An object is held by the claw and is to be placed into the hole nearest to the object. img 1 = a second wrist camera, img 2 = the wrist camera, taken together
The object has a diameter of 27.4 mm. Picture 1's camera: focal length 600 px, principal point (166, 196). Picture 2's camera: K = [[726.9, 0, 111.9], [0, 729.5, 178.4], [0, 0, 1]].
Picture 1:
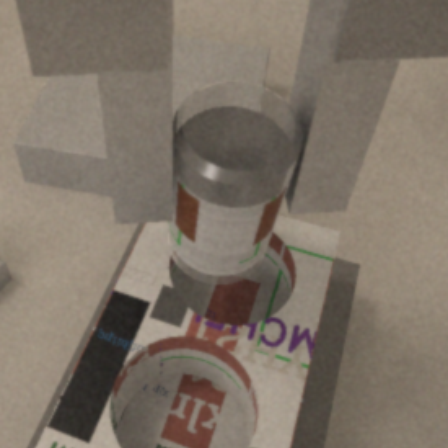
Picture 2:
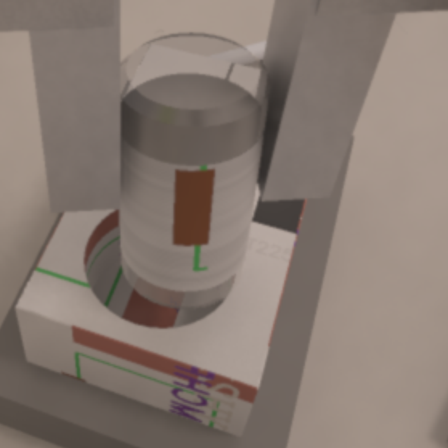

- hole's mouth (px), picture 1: (232, 267)
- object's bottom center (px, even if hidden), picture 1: (216, 242)
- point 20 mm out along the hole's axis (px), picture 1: (238, 225)
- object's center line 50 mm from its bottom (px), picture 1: (236, 132)
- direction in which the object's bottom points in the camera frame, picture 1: [-0.02, 0.53, 0.85]
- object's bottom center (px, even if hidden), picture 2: (182, 264)
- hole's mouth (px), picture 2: (159, 259)
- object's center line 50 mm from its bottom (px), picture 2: (191, 81)
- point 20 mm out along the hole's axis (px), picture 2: (163, 208)
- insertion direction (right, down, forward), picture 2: [0.01, 0.63, 0.77]
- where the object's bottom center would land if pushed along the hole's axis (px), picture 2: (180, 277)
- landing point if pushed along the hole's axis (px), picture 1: (215, 253)

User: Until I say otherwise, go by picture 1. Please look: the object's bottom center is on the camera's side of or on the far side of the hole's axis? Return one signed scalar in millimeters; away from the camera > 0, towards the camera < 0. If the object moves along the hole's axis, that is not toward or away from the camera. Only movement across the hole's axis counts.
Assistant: 4.1

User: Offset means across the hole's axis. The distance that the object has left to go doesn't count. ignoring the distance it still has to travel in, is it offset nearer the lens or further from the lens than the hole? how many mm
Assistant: further from the lens, 4.1 mm

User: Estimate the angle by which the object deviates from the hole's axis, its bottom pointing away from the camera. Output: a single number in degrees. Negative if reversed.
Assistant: 7

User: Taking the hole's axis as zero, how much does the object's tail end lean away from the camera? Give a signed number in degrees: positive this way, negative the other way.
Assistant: -7

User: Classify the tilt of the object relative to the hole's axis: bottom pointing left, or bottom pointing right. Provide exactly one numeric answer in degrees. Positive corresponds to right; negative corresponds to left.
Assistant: -3

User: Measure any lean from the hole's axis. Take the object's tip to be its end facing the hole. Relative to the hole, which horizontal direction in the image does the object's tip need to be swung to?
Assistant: Right
